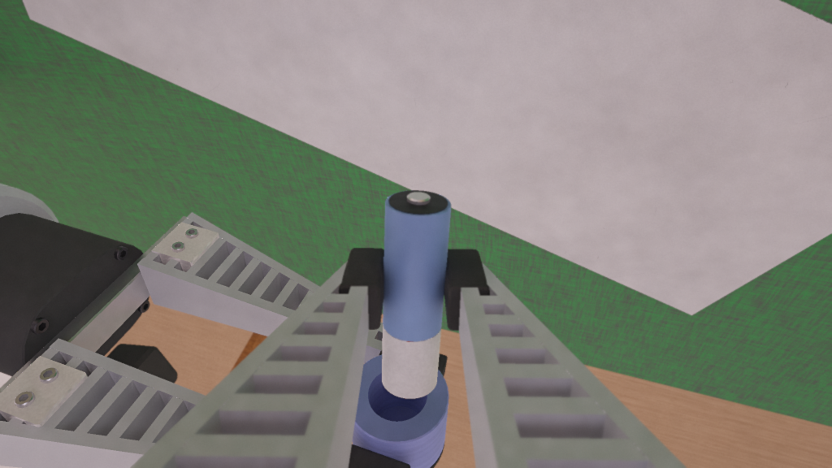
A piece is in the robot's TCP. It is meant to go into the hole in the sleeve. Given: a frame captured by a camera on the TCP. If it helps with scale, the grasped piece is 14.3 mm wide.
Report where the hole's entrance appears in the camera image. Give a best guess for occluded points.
[397, 393]
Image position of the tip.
[409, 379]
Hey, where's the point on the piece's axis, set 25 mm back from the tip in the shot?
[413, 298]
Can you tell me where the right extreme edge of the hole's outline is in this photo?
[427, 393]
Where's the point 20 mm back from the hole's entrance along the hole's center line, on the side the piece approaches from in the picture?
[396, 352]
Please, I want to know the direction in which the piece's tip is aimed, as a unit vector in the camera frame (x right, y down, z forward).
[-0.05, 0.89, 0.45]
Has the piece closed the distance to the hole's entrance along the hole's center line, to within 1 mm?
no
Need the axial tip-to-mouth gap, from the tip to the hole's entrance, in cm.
1.6
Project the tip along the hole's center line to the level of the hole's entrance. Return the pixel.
[409, 412]
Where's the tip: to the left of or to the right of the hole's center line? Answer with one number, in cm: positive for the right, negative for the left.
0.3
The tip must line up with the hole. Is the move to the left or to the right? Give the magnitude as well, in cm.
0.3 cm left
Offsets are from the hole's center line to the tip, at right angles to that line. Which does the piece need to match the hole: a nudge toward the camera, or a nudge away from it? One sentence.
It needs a nudge away from the camera.
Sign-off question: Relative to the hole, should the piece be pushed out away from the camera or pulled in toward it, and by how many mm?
Out away from the camera, 6 mm
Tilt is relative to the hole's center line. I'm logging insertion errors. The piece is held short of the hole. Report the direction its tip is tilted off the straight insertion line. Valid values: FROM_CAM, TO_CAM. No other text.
TO_CAM
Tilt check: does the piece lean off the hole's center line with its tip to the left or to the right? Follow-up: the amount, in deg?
2° left
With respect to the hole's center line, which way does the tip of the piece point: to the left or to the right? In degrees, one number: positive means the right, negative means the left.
-2
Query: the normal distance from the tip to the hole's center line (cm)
0.7
